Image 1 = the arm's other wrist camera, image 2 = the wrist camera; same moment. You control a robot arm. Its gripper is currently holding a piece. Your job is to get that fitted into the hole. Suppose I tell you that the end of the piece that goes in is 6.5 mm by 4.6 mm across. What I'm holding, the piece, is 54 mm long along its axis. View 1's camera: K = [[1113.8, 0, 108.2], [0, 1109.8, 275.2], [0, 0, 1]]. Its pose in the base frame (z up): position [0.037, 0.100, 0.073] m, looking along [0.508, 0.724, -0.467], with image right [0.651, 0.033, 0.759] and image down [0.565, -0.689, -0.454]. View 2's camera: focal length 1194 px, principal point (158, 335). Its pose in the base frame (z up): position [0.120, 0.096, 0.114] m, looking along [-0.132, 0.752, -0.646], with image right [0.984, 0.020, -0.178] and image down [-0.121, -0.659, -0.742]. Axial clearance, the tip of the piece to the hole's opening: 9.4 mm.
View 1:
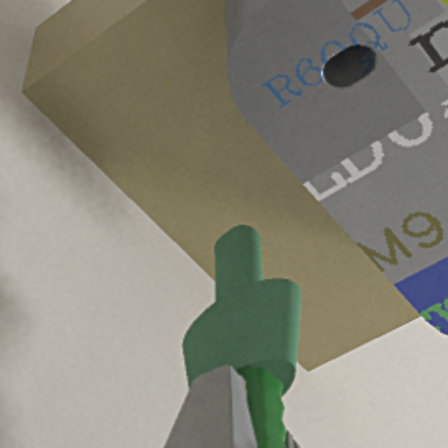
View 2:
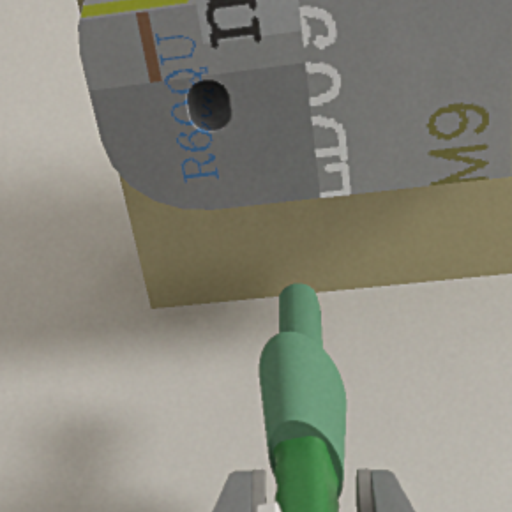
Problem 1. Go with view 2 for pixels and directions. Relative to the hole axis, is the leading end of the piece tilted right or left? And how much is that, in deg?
0°

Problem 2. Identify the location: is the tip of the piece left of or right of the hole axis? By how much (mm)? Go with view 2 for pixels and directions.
11 mm right

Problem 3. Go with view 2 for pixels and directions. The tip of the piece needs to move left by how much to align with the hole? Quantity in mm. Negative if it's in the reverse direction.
+11

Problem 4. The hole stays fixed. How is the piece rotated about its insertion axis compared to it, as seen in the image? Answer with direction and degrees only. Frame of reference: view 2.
counterclockwise 8 degrees

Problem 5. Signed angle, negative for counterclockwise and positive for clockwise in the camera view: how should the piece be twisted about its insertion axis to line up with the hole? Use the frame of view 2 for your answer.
8°

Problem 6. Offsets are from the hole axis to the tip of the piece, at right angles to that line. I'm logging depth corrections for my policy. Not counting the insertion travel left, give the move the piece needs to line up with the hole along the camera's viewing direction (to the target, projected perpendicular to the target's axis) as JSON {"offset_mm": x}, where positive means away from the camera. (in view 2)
{"offset_mm": -22}

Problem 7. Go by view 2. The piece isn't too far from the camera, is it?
Yes, it is.
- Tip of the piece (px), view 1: (237, 241)
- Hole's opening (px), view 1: (349, 67)
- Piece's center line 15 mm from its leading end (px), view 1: (240, 321)
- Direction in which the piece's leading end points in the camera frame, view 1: [0.06, -0.66, 0.74]
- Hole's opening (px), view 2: (209, 106)
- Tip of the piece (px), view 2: (299, 302)
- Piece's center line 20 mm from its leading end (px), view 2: (304, 420)
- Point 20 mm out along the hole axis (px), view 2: (203, 207)
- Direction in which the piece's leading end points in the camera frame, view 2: [0.06, -0.66, 0.74]
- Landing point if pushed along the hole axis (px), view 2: (297, 255)
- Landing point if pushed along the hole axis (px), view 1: (235, 197)
